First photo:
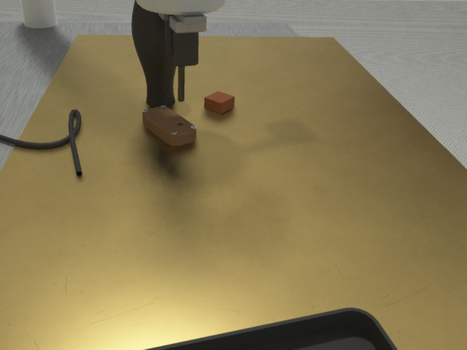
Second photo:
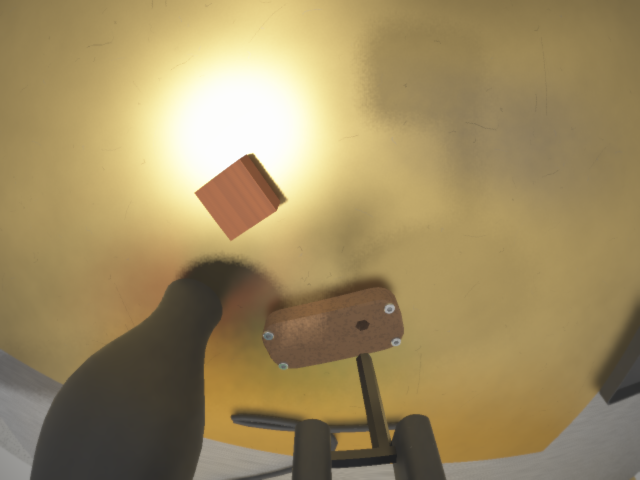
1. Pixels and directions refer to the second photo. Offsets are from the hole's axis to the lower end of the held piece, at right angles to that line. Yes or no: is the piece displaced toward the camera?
Yes
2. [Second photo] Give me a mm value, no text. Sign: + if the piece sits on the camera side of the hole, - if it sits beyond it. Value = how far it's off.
2.4
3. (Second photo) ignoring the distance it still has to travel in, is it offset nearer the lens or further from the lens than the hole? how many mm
nearer the lens, 2.4 mm
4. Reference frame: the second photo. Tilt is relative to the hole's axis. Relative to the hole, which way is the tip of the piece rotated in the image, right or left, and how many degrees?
Left, 2 degrees
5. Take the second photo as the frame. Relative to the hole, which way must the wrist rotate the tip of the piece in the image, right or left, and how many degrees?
Right, 2 degrees
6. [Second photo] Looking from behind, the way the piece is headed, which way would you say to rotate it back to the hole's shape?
Counterclockwise.
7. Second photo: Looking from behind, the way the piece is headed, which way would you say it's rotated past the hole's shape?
Clockwise.
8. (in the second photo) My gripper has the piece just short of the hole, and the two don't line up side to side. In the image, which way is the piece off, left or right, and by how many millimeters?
Left, 2.0 mm
